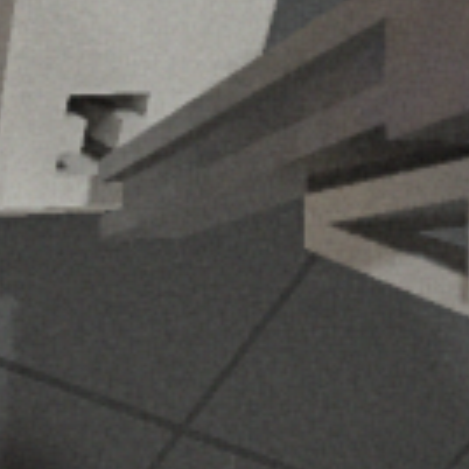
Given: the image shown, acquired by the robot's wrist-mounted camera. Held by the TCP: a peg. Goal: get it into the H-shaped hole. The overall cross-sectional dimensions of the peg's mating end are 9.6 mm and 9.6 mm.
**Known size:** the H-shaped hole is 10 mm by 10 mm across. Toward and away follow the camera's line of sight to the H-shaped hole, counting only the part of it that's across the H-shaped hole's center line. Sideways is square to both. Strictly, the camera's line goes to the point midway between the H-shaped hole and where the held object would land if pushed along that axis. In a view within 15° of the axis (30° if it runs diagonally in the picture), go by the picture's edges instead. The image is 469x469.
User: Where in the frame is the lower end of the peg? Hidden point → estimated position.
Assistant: (138, 199)
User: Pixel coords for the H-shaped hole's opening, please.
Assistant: (101, 135)
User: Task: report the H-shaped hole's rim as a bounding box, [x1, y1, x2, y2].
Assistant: [55, 92, 148, 177]
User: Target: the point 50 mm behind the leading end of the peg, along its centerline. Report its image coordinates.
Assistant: (436, 57)
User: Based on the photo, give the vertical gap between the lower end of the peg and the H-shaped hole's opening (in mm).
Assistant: 4 mm
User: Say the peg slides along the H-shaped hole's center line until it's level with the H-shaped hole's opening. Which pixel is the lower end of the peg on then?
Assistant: (121, 189)
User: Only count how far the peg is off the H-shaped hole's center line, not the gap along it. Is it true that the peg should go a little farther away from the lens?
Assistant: No
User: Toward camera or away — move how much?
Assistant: 7 mm toward the camera.
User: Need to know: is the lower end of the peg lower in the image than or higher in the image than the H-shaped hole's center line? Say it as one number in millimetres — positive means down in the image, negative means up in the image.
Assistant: 4
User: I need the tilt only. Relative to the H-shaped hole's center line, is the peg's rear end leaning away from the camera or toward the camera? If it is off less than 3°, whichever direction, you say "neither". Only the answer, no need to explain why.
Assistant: Toward
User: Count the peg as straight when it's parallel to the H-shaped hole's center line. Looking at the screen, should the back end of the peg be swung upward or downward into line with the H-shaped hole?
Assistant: downward
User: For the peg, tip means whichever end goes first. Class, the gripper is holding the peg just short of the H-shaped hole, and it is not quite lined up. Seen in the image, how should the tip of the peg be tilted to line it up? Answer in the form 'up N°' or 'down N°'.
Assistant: up 21°
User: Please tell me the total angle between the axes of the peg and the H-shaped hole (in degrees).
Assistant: 30°
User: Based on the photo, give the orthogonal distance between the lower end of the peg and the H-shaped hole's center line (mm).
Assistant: 8 mm
